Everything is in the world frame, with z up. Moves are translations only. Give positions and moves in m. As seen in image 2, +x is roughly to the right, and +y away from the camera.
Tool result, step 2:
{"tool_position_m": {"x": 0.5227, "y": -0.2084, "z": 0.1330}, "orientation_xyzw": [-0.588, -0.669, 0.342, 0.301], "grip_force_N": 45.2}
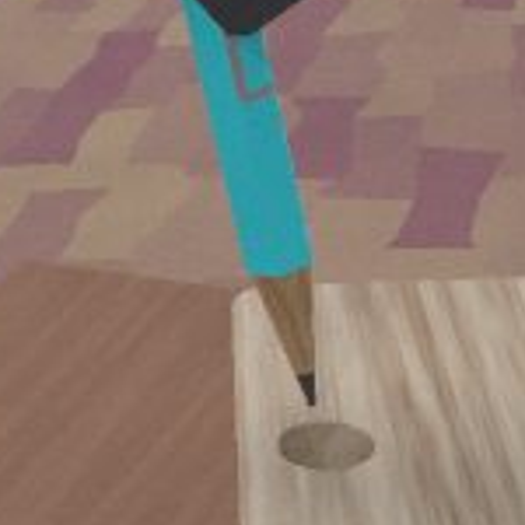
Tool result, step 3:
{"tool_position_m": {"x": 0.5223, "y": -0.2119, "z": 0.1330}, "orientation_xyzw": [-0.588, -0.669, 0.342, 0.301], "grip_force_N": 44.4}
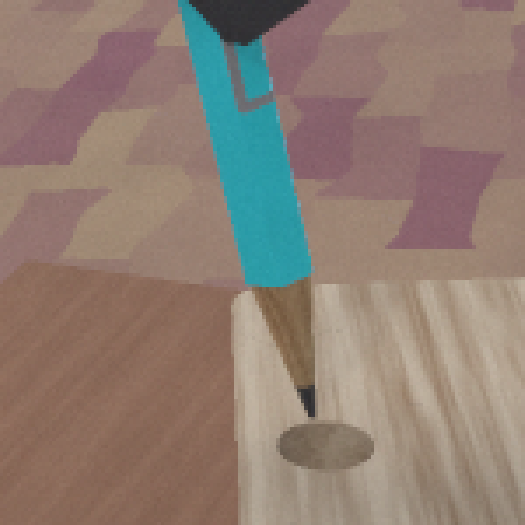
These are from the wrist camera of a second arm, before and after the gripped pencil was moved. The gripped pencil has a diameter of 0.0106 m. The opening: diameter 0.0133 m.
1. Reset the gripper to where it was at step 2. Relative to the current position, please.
{"x": 0.0004, "y": 0.0035, "z": 0.0000}

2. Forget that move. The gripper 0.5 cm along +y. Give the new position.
{"x": 0.5223, "y": -0.2069, "z": 0.1330}

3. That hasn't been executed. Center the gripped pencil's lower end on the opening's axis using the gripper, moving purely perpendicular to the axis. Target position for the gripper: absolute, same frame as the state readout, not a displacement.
{"x": 0.5232, "y": -0.2194, "z": 0.1330}

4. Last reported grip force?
44.4 N
